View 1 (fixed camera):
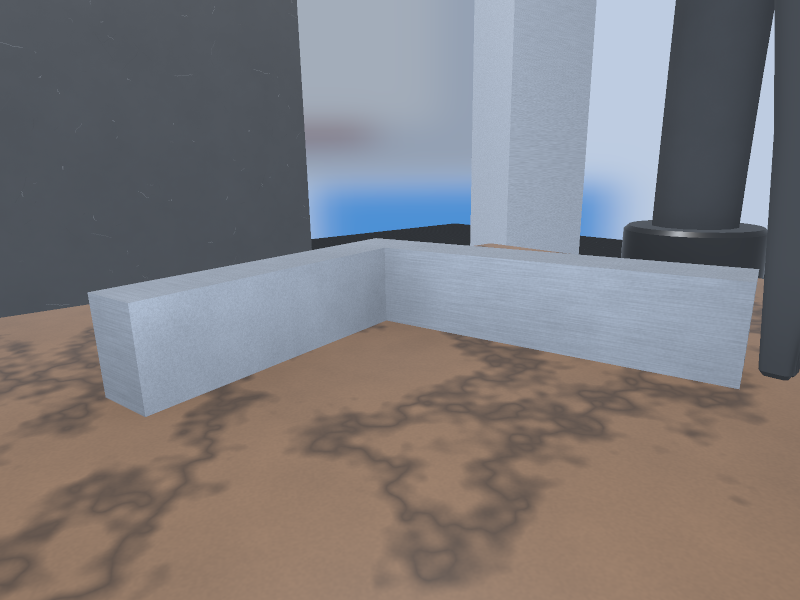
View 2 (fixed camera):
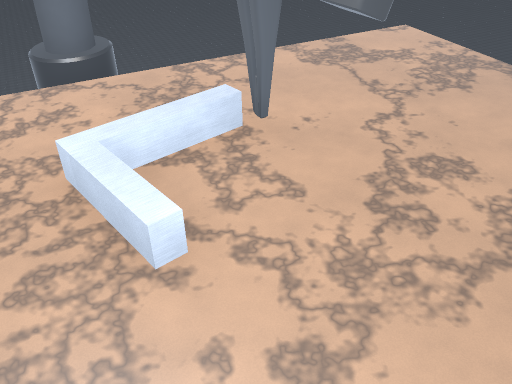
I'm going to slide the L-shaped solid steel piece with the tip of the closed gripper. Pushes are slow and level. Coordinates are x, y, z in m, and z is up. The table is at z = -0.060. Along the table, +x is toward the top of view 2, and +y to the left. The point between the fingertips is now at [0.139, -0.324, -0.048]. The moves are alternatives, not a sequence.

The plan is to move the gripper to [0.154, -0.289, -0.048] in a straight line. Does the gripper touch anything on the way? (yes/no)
yes

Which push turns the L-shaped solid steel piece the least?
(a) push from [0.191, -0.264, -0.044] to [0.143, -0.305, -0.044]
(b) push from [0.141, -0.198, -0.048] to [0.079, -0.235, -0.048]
(b)

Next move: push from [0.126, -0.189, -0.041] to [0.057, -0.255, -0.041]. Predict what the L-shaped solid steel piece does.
It slides along with almost no turn.

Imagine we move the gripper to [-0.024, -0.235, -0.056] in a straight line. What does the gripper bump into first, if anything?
The L-shaped solid steel piece

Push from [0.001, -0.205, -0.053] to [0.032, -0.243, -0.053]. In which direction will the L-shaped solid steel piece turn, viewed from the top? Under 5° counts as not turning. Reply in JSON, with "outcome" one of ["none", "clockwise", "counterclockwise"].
{"outcome": "counterclockwise"}

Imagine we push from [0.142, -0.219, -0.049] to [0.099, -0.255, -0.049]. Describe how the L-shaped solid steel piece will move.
It slides, and turns clockwise by about 15° (seen from above).
